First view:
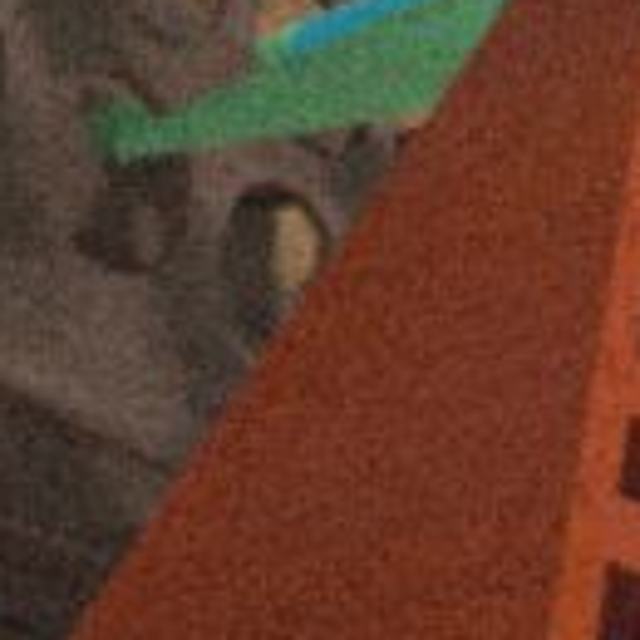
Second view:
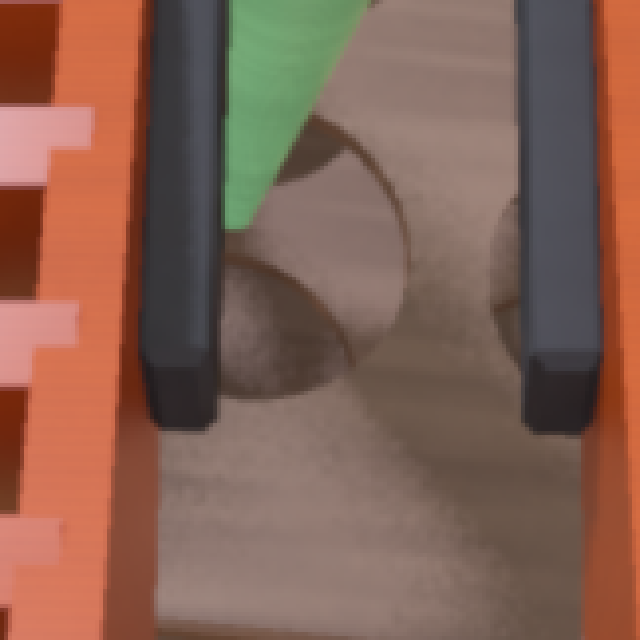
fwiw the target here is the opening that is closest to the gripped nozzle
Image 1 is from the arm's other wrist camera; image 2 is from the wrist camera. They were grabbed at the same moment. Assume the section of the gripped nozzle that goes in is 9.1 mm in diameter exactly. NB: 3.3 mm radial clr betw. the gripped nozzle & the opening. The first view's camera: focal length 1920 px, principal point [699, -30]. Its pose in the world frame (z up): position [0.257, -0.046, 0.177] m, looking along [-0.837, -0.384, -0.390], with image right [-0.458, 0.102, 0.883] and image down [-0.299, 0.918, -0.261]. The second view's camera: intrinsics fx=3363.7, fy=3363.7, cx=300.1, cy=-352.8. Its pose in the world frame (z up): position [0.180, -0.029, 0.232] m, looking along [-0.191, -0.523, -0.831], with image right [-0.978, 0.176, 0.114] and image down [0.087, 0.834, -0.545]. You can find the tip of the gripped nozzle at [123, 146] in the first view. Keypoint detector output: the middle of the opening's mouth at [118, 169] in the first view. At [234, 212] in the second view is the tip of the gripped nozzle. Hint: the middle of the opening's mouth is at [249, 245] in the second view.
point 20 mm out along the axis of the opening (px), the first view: [338, 106]
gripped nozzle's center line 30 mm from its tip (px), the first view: [464, 46]
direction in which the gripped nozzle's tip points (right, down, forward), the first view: [-0.88, 0.26, 0.39]
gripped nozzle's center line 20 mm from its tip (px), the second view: [279, 26]
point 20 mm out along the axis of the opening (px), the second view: [295, 63]
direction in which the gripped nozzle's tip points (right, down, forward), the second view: [-0.12, 0.55, 0.83]
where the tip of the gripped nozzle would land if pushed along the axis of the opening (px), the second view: [232, 220]
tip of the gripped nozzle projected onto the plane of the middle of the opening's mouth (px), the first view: [113, 150]
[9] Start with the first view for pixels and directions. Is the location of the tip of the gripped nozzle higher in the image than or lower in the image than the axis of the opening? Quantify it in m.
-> higher, 0.0015 m
